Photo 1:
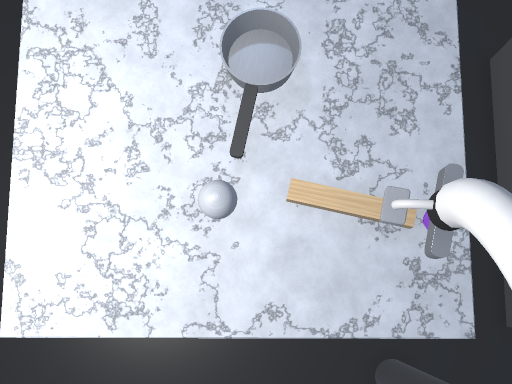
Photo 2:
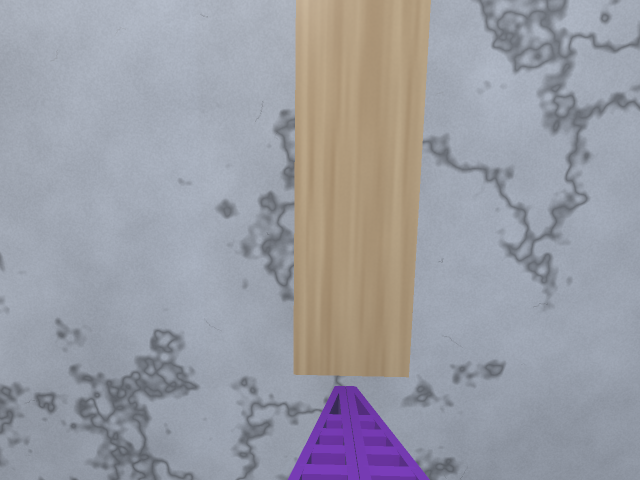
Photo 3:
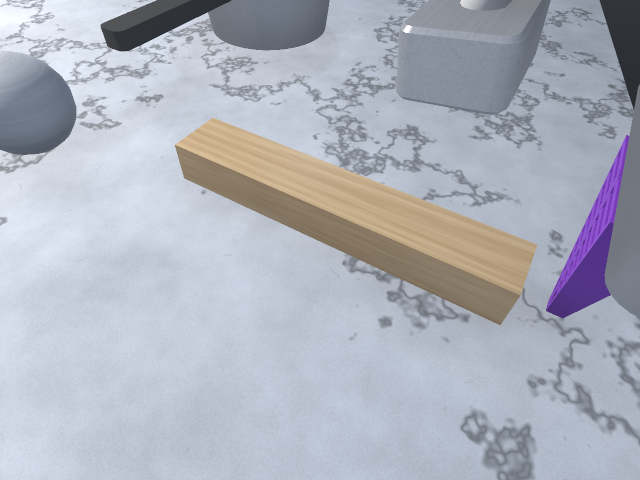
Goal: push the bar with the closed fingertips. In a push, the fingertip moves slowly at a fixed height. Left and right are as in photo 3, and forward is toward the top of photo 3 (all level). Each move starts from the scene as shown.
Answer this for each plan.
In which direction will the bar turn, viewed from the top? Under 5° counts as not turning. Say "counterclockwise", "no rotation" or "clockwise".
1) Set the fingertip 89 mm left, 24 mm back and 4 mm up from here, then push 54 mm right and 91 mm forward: counterclockwise
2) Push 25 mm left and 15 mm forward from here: no rotation
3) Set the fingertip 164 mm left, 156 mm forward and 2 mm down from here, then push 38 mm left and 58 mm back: counterclockwise
